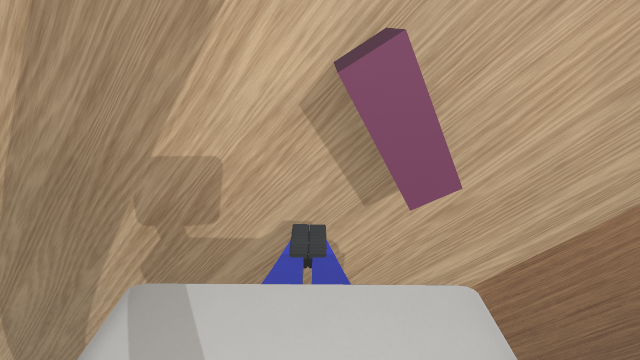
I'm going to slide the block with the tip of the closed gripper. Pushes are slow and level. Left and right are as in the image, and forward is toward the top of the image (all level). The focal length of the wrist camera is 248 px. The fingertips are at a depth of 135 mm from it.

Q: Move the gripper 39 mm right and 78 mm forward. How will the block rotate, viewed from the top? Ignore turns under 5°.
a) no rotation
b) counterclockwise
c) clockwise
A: c
